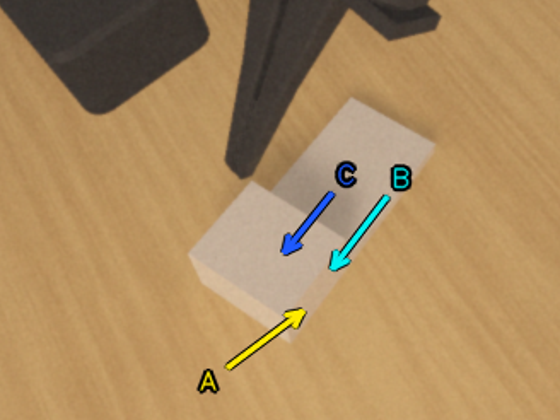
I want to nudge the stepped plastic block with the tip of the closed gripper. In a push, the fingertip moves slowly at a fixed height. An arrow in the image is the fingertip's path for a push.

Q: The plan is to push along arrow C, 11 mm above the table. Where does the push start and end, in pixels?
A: From (331, 194) to (285, 251)

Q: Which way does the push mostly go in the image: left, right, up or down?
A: down

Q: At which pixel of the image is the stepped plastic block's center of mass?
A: (297, 233)

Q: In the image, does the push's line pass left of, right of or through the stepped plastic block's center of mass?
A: Through it

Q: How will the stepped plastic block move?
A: It slides along with almost no turn.
